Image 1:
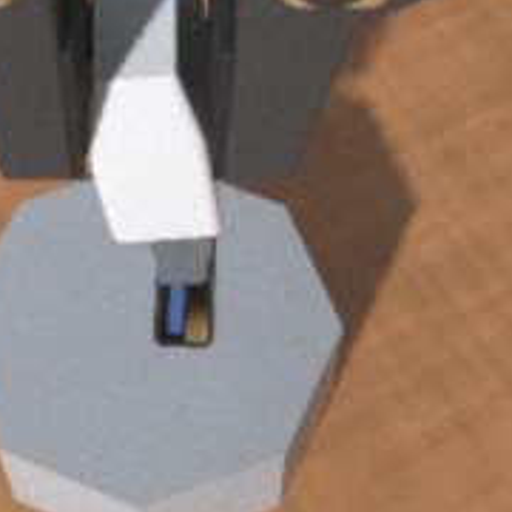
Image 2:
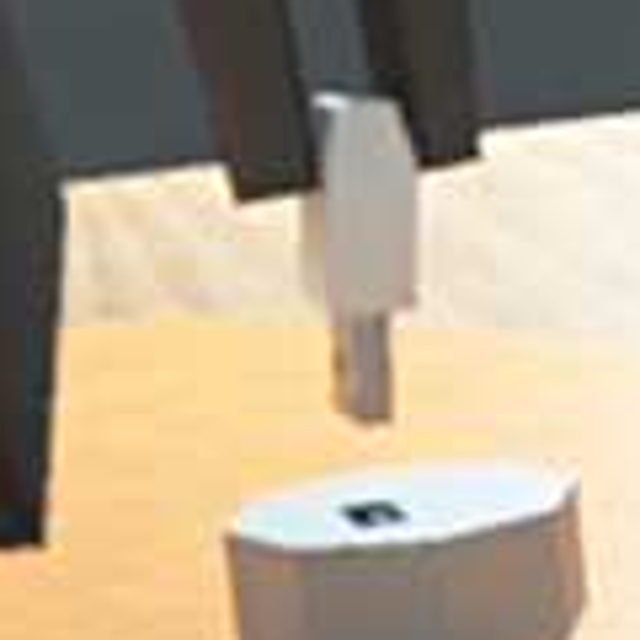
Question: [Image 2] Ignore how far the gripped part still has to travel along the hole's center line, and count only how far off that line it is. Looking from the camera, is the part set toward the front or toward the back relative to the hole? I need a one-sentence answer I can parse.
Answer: It is set toward the front.
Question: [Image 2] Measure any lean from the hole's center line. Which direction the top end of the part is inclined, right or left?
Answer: It is inclined to the right.
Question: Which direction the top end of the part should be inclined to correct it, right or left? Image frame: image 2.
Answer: It should be inclined to the left.
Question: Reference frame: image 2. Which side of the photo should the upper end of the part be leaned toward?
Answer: The left.
